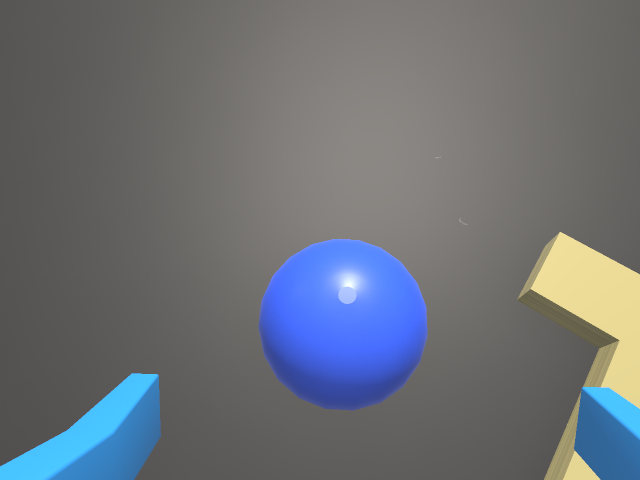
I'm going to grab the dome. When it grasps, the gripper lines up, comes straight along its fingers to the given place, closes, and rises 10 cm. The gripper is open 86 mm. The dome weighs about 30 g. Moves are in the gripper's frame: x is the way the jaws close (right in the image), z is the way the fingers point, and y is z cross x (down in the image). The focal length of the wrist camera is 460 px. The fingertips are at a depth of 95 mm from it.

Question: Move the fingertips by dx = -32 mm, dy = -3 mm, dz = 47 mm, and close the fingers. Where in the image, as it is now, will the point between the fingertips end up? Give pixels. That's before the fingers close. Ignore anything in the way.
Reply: (250, 318)

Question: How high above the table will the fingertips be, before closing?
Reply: 18 mm

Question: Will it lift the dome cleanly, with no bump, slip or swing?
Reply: No.

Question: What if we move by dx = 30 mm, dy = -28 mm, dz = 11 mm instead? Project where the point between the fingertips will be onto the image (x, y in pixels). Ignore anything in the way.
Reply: (505, 274)

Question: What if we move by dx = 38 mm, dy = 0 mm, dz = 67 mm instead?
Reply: (460, 313)

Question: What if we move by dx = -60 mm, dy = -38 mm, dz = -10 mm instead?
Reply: (31, 228)

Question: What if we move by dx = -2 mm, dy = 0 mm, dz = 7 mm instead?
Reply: (354, 396)

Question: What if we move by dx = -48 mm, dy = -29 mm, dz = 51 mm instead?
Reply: (200, 230)

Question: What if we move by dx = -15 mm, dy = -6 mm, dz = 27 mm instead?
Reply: (301, 333)
